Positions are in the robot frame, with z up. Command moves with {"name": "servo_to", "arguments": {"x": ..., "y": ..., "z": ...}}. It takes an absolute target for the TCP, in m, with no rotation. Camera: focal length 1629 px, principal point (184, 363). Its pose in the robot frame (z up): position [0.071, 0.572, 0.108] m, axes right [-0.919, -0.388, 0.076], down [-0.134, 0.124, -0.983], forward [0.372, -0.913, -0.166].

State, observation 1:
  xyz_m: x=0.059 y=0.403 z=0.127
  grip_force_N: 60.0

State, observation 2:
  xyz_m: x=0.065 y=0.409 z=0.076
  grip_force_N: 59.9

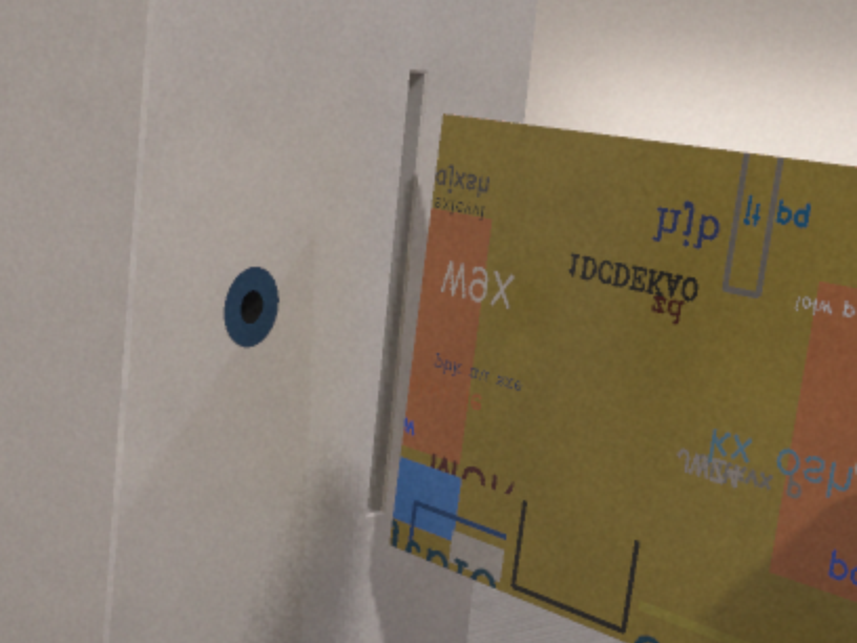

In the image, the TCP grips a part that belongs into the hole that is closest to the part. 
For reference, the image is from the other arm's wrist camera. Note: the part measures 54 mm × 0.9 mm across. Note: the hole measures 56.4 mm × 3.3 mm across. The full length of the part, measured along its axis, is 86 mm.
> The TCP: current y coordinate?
0.409
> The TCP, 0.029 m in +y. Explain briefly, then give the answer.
Now at x=0.065 y=0.409 z=0.076
Move by x=0.000 y=0.029 z=0.000
x: 0.065 + 0.000 = 0.065
y: 0.409 + 0.029 = 0.438
z: 0.076 + 0.000 = 0.076
=> {"name": "servo_to", "arguments": {"x": 0.065, "y": 0.438, "z": 0.076}}
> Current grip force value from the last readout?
59.9 N
